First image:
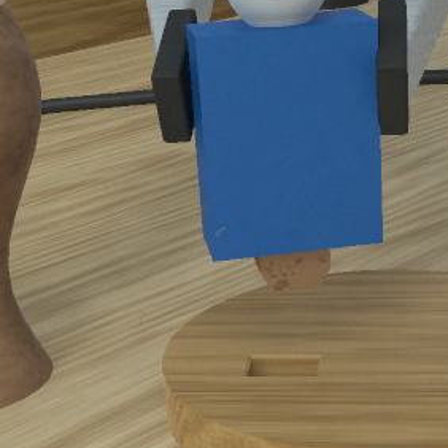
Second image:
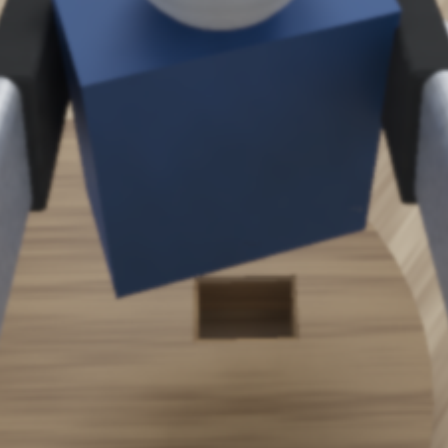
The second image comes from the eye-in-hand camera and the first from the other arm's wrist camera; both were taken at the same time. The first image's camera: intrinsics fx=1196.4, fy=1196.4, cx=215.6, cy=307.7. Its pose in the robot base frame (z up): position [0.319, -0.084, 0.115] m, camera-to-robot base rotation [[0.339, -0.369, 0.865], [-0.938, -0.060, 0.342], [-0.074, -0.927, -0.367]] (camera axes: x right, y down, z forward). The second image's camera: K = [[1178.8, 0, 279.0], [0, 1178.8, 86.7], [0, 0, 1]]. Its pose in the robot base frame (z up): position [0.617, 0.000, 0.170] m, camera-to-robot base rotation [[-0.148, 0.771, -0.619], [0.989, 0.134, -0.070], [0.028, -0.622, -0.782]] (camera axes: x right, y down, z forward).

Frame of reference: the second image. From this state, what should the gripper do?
Twist the gripped component 16° clockwise, as seen from its upper end. Shift the gripped component 0.29 cm to the right. Then guide it straight in.

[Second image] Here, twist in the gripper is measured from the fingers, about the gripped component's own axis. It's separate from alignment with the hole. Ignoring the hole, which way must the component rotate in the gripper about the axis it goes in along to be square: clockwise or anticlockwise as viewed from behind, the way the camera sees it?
clockwise
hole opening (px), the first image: (283, 365)
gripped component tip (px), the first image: (293, 284)
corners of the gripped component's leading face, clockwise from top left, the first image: (267, 282), (313, 276), (319, 287), (272, 292)
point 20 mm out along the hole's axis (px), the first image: (278, 274)
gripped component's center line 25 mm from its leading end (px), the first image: (286, 163)
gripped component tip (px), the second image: (225, 248)
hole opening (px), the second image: (245, 307)
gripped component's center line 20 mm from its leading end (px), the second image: (224, 165)
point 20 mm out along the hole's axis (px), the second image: (246, 238)
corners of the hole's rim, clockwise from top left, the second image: (197, 280), (292, 278), (295, 336), (197, 338)
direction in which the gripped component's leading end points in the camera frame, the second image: [-0.03, 0.62, 0.78]
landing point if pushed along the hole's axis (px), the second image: (226, 309)
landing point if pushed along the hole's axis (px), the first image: (297, 364)

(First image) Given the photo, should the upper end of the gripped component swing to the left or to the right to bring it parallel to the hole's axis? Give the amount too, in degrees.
0°

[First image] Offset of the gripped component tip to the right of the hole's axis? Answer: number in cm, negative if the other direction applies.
0.29
